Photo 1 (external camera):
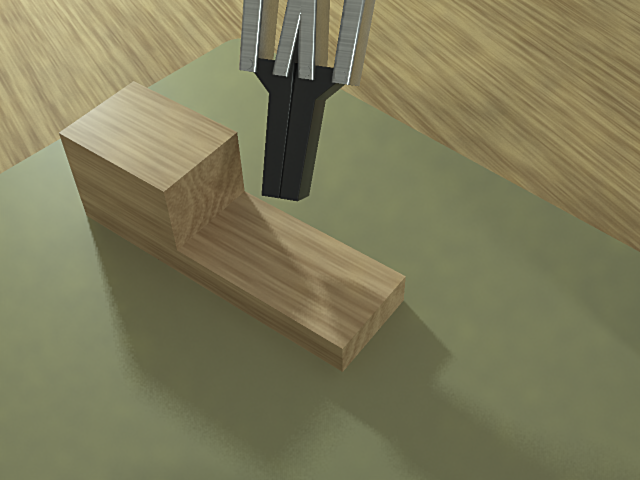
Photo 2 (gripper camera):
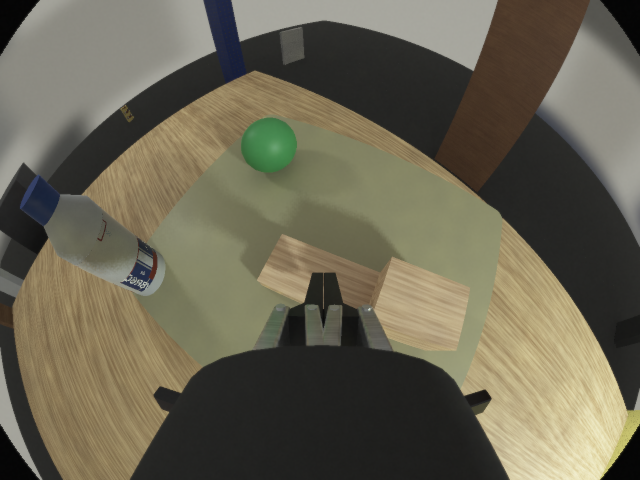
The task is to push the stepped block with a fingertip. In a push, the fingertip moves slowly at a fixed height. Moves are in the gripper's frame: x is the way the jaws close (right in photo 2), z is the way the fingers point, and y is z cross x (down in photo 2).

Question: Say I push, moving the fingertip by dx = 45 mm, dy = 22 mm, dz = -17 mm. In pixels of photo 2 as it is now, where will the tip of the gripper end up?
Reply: [387, 324]

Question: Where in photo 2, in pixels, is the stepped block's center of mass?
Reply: [382, 301]

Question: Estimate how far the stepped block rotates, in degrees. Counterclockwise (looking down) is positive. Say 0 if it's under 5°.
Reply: 19

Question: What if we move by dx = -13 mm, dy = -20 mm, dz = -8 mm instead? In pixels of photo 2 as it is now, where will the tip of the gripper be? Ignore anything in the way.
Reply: [303, 264]
